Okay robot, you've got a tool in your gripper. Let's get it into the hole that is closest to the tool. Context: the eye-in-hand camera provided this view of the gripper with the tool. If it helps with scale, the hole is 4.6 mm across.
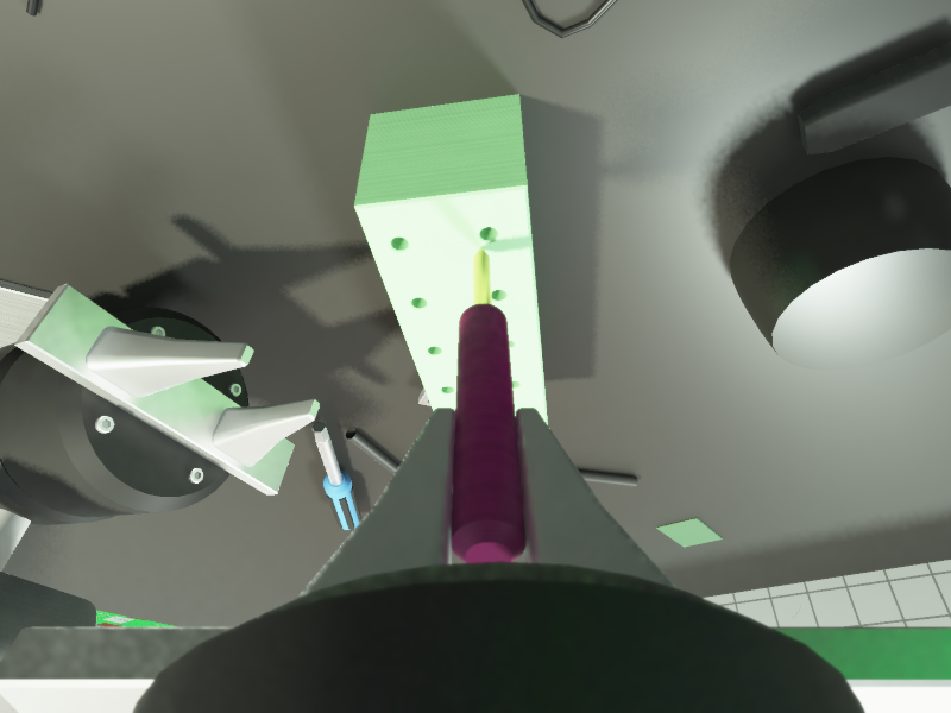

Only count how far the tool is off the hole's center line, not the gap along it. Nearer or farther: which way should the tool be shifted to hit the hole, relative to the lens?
Nearer
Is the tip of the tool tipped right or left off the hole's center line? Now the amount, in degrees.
left, 0.5°
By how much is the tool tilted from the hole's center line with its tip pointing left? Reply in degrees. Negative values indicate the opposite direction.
0.5
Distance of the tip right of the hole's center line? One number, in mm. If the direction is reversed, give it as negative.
-2.0
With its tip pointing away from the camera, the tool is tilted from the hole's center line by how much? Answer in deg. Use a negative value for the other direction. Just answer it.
17.7
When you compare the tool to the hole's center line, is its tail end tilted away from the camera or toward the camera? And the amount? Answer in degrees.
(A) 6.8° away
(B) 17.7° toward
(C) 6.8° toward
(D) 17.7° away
B
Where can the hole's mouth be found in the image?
(488, 235)
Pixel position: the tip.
(481, 248)
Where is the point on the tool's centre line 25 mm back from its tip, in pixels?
(482, 297)
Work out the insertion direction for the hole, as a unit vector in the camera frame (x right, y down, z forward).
[0.00, -0.81, 0.58]
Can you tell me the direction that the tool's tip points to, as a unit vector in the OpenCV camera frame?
[0.00, -0.60, 0.80]
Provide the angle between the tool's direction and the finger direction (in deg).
0.0°
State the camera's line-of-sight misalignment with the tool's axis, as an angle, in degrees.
25.6°
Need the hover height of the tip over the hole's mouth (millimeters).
0.2 mm
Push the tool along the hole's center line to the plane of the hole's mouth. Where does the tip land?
(481, 248)
